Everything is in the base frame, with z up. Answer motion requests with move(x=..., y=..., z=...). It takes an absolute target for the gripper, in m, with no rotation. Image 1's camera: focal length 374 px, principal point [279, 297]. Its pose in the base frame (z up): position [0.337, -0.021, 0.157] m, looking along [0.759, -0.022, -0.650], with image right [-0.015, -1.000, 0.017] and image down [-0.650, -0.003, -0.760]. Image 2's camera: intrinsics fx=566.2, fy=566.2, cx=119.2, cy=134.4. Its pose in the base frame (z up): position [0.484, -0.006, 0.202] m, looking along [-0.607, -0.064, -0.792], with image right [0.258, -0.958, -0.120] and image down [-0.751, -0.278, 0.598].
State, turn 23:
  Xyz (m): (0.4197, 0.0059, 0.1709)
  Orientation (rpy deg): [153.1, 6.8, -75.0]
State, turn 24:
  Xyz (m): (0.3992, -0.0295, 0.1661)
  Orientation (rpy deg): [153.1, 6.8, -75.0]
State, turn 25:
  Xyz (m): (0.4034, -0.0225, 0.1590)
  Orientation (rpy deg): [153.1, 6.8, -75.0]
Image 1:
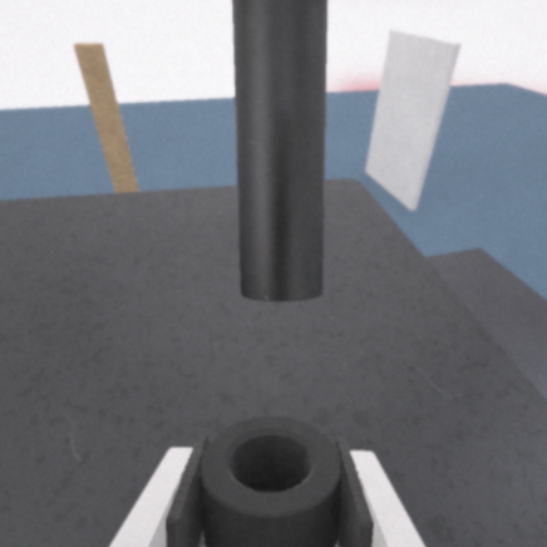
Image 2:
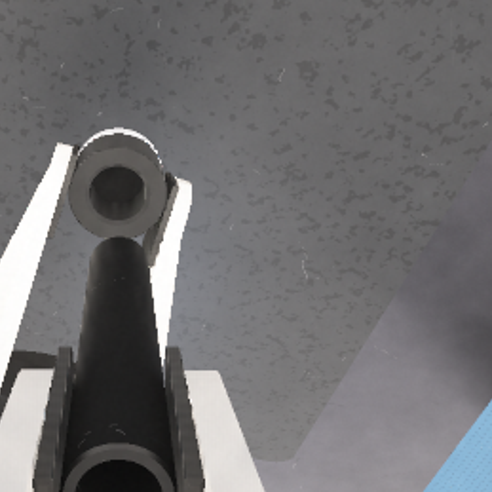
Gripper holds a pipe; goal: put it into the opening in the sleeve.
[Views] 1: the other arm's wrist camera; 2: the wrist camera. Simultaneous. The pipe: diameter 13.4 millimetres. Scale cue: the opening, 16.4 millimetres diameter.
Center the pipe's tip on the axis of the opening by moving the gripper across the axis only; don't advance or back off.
move(x=0.4067, y=-0.0208, z=0.1575)
